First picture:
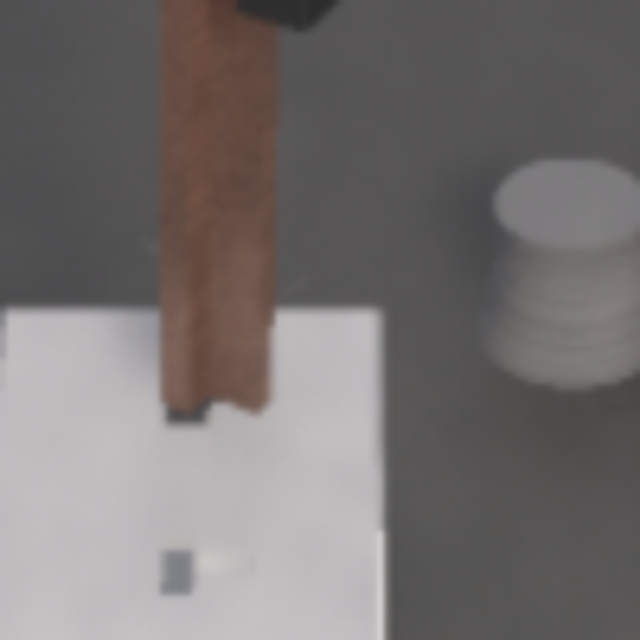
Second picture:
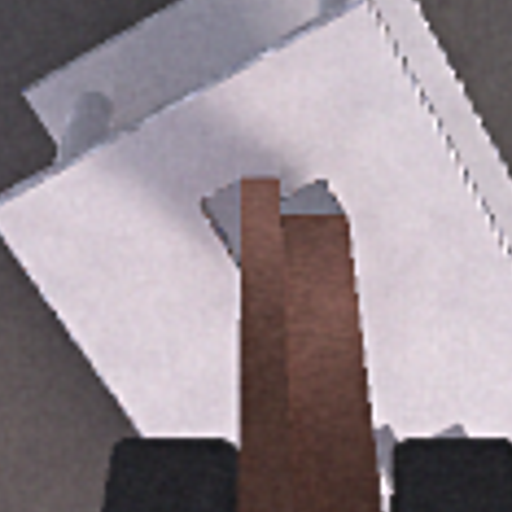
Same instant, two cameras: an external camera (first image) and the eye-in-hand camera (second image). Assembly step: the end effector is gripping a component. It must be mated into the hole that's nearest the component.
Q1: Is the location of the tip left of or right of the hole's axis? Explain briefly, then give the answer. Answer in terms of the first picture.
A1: Tip at [224, 393], hole at [216, 391]
Gap along the axis ≈ 0.3 mm
Pushed straight in, it lands at [224, 395]
Its miss has a component of 8.7 px right
Scale that way ≈ 9.13 px/mm
Offset = 8.7 / 9.13 = 1.0 mm
Answer: right
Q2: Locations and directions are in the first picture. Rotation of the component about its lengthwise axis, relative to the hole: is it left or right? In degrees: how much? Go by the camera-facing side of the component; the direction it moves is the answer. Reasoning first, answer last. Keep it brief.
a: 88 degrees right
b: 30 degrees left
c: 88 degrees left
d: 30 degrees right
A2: Across its tip, its midline runs from [184, 378] to [265, 409]
Matched to the hole, that would run from [177, 392] to [272, 394]
So it's rolled about 30° left
Answer: b
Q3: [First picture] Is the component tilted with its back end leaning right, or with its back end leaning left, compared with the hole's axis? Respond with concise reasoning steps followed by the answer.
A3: Tip at [224, 393]
50 mm back along its center line: [228, 14]
If it were straight, that would be at [211, 13]
The difference has a component of 17.0 px right
At about 9.61 px/mm, that's 17.0 / 9.61 = 1.8 mm
Its back end leans asin(1.8 / 50) = 2° that way, so its tip points left
Answer: right
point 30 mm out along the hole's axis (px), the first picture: [207, 168]
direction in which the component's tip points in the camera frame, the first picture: [0.04, 0.84, 0.54]
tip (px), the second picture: [294, 228]
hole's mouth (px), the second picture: [281, 224]
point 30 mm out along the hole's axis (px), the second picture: [276, 368]
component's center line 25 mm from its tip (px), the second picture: [301, 341]
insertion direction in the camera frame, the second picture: [0.00, -0.54, 0.84]
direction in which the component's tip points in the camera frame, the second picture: [-0.03, -0.53, 0.85]
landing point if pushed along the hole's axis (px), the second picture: [294, 226]
